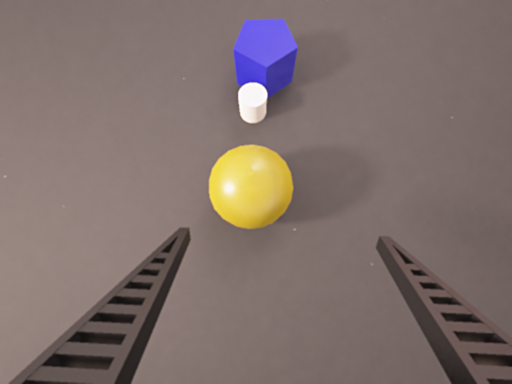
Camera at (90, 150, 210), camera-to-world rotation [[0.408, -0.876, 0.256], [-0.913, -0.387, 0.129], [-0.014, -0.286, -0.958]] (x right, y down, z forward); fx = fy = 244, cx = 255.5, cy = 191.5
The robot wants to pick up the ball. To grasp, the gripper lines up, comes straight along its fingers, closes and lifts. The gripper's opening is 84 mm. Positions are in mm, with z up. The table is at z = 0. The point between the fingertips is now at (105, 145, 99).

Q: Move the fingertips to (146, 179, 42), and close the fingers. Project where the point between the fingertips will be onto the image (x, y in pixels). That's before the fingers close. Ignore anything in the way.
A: (253, 175)

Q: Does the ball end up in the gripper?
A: Yes.
